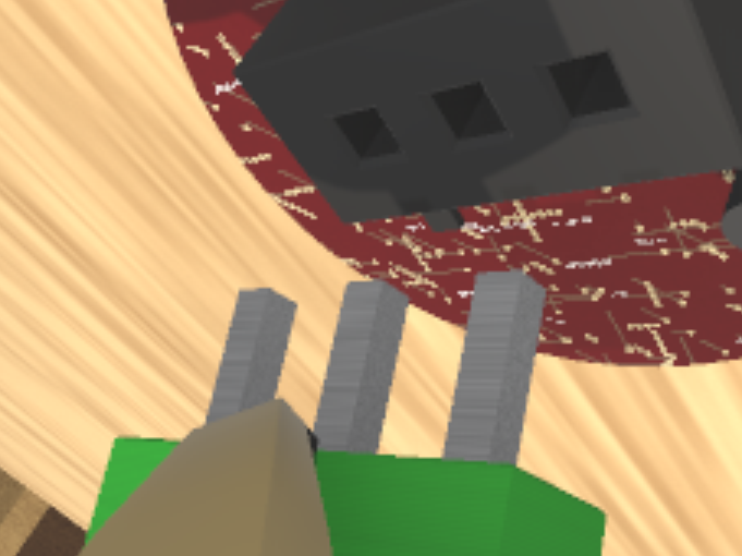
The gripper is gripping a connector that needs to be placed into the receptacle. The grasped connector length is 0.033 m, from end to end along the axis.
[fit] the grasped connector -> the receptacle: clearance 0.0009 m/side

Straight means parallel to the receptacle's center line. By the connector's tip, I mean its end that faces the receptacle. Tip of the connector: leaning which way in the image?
Left

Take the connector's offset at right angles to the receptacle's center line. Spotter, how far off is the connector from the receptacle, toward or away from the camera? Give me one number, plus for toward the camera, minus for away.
+0.6 mm

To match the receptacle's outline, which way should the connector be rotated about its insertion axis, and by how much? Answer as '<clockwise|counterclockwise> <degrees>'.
counterclockwise 2

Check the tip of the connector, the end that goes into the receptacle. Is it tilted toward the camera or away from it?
Toward the camera
